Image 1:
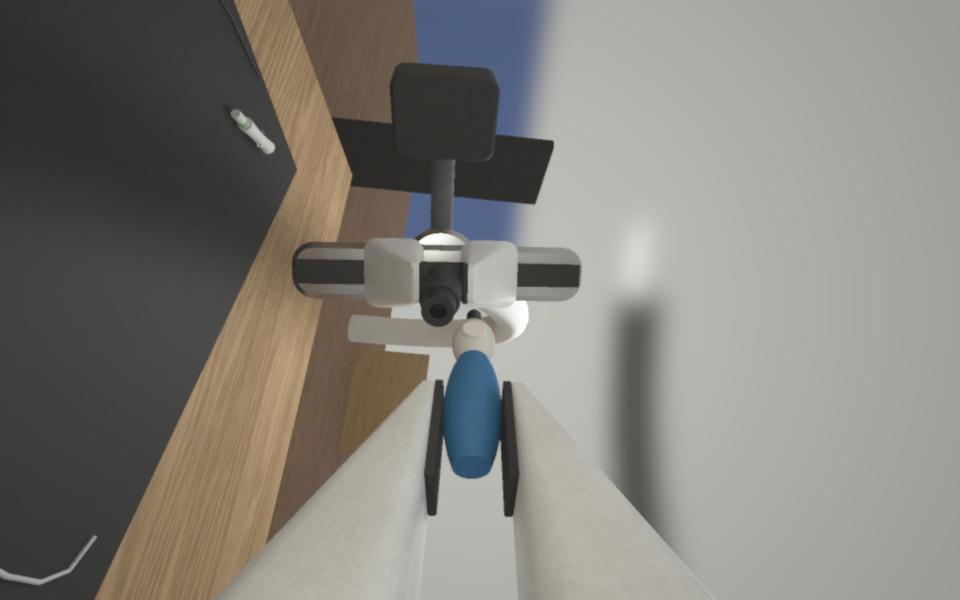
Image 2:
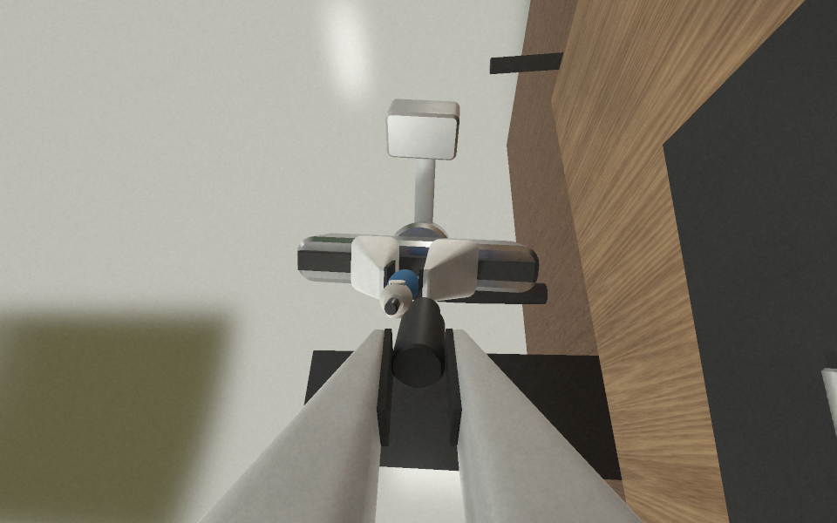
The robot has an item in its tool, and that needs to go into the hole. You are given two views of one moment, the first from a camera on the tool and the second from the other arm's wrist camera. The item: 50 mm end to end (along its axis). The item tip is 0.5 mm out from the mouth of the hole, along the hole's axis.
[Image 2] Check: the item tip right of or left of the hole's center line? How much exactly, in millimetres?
Left, 10.5 mm

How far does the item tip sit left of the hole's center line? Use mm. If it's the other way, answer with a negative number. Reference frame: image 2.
10.5

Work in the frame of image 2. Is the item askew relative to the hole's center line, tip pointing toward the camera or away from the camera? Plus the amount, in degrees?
Toward, 12°

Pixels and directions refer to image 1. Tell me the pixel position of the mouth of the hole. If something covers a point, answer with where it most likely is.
(437, 311)

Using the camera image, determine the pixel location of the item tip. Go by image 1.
(474, 313)

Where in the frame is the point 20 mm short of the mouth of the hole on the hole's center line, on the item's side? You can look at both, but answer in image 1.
(430, 344)

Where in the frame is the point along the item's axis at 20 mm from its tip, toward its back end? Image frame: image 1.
(473, 361)

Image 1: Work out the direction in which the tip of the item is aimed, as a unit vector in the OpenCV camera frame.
[0.00, -0.57, 0.82]

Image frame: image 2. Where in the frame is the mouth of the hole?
(424, 311)

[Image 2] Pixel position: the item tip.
(390, 309)

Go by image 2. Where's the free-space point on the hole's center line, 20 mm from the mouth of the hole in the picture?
(427, 285)

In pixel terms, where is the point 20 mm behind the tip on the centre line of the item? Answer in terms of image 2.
(398, 294)

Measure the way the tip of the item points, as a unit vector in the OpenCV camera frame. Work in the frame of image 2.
[-0.08, 0.14, -0.99]

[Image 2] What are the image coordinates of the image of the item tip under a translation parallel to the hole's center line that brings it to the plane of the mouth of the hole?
(390, 310)

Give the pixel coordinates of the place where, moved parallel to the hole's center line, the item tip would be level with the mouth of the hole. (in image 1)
(474, 313)
